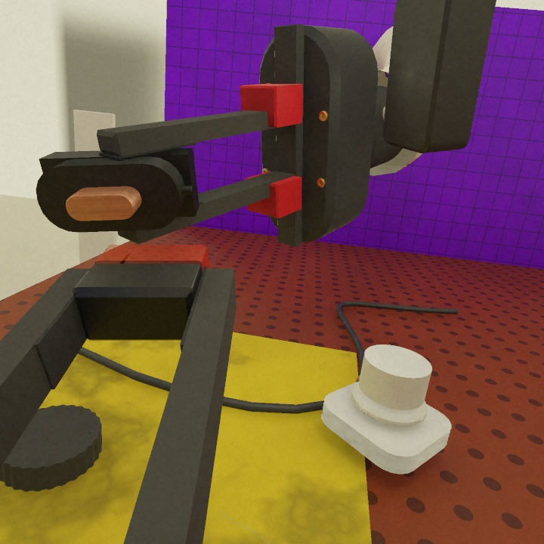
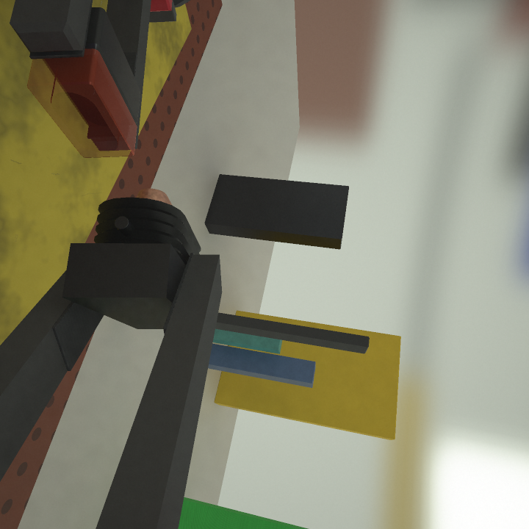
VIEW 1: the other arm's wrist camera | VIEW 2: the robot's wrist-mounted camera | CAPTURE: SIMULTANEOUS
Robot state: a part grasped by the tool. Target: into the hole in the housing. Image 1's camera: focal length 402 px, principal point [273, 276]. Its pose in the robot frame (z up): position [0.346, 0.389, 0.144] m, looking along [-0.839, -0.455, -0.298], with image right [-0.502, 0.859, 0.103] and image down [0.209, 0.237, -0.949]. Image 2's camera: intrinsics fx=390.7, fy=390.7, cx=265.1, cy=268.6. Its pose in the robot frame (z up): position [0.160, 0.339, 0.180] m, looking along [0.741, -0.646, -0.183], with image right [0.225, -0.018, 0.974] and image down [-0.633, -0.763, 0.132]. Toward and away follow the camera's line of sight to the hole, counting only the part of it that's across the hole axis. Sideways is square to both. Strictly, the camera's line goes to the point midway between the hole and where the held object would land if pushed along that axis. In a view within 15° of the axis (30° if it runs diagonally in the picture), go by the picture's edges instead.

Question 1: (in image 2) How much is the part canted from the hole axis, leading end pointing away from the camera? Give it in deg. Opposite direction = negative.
-3

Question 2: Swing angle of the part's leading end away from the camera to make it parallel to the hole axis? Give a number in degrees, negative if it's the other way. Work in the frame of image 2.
3

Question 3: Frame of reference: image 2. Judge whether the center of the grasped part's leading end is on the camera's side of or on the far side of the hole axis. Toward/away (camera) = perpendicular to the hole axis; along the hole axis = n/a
Far side

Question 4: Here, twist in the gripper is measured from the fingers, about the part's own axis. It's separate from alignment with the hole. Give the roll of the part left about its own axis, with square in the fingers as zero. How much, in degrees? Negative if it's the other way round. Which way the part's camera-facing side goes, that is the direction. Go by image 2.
0

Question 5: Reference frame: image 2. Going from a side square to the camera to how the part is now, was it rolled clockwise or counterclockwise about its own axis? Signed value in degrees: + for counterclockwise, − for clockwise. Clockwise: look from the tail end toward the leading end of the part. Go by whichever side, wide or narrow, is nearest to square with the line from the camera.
17

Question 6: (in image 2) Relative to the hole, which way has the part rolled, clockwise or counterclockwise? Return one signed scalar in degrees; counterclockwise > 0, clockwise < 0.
-1

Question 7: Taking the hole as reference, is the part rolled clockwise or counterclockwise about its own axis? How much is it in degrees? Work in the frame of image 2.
Clockwise, 1°

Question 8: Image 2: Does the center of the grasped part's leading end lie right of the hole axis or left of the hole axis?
Right
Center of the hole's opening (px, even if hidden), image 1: [161, 268]
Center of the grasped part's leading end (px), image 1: [99, 208]
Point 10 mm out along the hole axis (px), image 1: [168, 254]
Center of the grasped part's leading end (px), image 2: [158, 204]
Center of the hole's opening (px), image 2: [87, 125]
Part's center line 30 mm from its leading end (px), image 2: [150, 295]
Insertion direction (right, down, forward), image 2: [-0.03, -0.95, 0.32]
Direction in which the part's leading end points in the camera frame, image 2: [0.01, -0.96, 0.28]
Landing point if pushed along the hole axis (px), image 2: [161, 167]
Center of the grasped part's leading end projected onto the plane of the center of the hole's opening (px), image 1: [81, 224]

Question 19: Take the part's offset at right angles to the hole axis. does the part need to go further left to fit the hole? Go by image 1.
no
